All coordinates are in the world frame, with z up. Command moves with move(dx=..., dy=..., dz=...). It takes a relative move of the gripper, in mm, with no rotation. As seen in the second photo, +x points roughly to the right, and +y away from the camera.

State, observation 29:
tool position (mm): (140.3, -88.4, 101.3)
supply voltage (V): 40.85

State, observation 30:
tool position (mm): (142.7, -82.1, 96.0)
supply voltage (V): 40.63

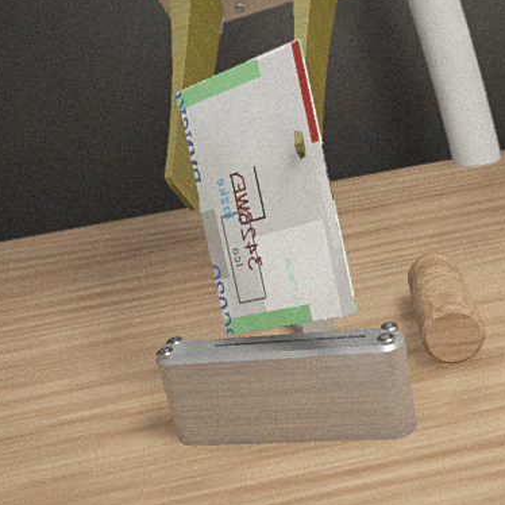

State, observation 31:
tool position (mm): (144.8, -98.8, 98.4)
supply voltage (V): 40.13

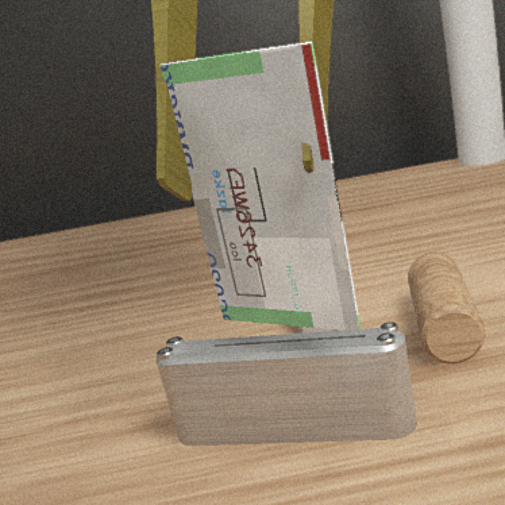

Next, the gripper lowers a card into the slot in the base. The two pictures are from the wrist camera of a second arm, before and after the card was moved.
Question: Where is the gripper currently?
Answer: (144.8, -98.8, 98.4)

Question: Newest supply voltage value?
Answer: 40.13 V

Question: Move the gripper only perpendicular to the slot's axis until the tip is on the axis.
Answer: move(dx=-2.2, dy=7.6, dz=0.0)
